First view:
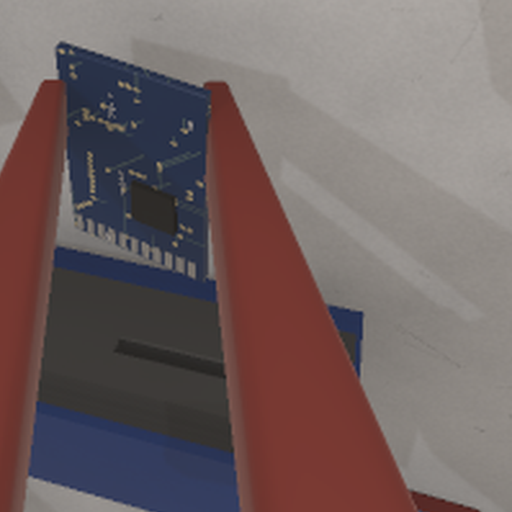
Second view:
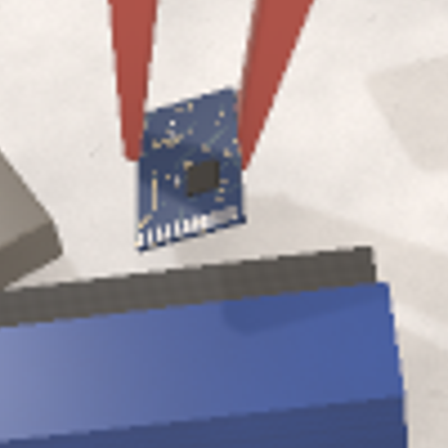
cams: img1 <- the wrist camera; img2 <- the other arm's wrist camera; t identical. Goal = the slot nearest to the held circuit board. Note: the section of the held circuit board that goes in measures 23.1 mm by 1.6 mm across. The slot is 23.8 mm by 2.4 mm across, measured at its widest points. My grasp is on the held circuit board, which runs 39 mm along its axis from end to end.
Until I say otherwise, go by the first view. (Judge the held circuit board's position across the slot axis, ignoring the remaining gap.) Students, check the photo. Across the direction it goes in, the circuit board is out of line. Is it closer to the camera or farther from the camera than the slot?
Farther
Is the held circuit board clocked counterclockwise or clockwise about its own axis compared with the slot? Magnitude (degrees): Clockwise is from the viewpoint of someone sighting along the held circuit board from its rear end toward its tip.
clockwise, 13 deg
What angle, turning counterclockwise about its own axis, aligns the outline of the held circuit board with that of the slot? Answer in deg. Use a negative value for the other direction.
+13
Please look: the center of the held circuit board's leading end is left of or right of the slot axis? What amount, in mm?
left, 7.2 mm
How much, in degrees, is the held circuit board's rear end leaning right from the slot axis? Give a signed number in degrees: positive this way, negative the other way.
0
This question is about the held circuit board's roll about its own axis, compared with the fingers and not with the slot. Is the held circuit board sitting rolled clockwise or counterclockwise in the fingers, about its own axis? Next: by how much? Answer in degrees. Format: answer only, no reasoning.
clockwise, 27 deg
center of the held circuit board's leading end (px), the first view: (139, 251)
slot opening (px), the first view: (186, 360)
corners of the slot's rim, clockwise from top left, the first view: (119, 337), (260, 371), (258, 385), (115, 350)
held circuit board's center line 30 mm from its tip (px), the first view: (132, 117)
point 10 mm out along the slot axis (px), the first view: (186, 325)
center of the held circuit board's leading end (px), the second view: (190, 236)
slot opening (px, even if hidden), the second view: (235, 287)
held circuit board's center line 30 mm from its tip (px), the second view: (186, 132)
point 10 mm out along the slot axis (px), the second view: (232, 247)
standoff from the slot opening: 18.9 mm
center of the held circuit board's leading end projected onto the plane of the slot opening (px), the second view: (193, 309)
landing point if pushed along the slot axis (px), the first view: (143, 320)
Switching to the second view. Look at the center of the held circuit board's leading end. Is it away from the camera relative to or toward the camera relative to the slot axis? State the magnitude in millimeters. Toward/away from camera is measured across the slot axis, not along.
away, 6.1 mm
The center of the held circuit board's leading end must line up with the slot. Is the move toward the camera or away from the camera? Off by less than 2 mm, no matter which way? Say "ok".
toward
